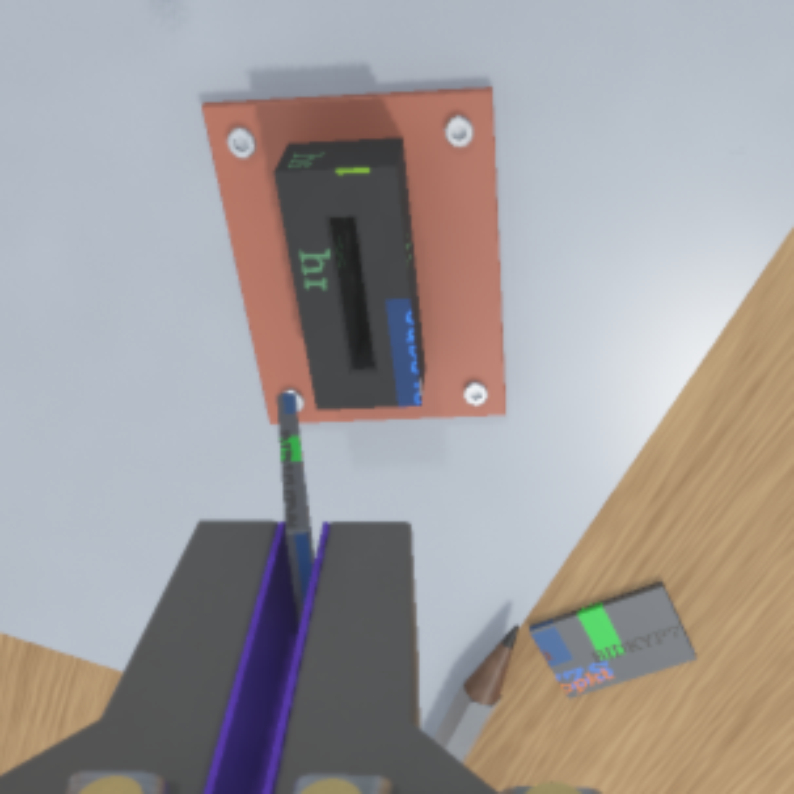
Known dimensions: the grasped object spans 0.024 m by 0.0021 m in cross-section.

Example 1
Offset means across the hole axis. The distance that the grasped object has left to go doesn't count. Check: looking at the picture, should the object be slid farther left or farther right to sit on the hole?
Farther right
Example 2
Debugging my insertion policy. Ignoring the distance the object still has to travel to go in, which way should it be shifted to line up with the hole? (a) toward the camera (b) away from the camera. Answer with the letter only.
b
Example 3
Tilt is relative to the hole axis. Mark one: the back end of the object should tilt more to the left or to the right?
left
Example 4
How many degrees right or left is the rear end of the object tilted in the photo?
9° right.
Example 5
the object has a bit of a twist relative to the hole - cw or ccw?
cw
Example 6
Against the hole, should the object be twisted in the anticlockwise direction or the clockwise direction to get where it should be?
anticlockwise
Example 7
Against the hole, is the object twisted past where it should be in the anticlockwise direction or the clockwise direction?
clockwise
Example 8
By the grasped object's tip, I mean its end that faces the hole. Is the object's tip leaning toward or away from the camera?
It's leaning away from the camera.
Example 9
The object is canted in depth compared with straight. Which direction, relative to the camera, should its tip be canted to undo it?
Toward the camera
